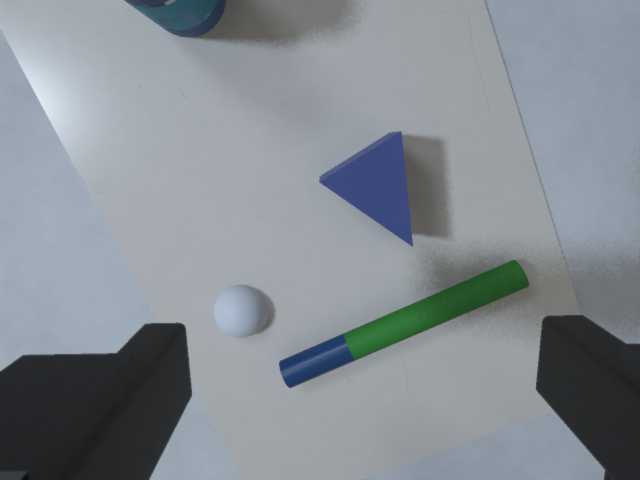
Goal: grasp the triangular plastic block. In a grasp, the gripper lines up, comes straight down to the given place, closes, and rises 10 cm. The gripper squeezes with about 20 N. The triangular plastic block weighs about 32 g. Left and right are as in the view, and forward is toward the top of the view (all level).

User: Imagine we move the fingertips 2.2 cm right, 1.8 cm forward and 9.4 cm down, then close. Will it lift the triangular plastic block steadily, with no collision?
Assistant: Yes

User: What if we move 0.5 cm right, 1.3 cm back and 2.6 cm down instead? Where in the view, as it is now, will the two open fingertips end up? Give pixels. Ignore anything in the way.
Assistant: (229, 357) and (508, 351)

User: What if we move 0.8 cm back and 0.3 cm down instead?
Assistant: (196, 380) and (527, 374)
